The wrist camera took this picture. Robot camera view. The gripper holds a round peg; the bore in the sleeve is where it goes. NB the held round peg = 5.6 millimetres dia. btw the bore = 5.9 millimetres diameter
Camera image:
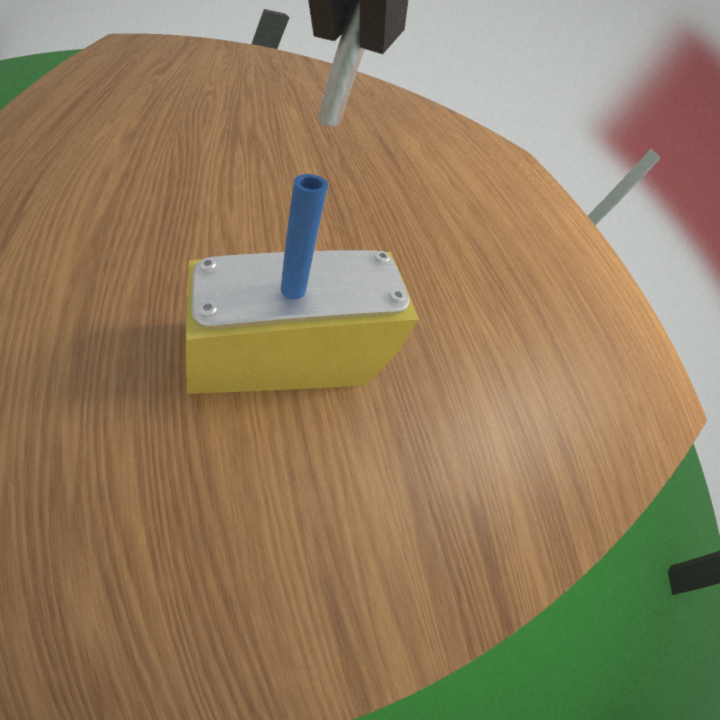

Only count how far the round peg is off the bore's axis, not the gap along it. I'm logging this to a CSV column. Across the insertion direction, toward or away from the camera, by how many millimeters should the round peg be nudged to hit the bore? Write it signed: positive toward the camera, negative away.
3

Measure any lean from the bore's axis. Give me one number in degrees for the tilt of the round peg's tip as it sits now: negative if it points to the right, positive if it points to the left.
+3°

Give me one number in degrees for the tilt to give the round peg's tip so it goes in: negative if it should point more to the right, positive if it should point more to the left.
-3°

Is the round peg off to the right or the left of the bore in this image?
The right

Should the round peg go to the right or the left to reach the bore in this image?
The left

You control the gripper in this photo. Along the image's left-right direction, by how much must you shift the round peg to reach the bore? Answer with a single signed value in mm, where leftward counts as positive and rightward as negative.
+1 mm

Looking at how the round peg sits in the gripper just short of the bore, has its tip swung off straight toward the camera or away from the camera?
Its tip has swung 4° toward the camera.

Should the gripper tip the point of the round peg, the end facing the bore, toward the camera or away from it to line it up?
Away from it

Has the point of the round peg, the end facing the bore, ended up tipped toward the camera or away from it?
Toward the camera
